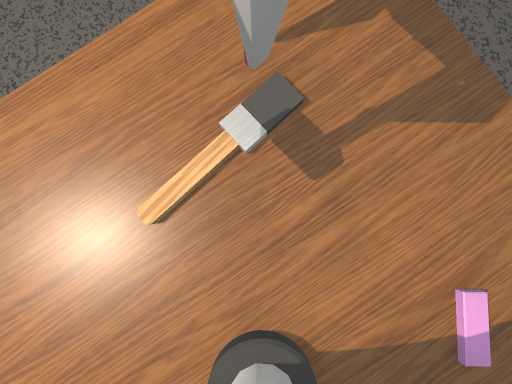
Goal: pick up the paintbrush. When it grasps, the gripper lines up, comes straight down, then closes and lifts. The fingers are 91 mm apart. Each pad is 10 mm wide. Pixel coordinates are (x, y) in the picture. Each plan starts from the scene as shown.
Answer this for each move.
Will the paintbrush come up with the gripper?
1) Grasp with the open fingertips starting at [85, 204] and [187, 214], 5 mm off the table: No
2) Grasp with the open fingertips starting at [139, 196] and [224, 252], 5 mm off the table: Yes
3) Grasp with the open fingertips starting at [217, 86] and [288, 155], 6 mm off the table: Yes
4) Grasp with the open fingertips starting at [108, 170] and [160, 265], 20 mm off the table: No
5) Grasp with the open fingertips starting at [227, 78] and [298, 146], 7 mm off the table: Yes
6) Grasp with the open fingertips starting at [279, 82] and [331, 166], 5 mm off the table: No
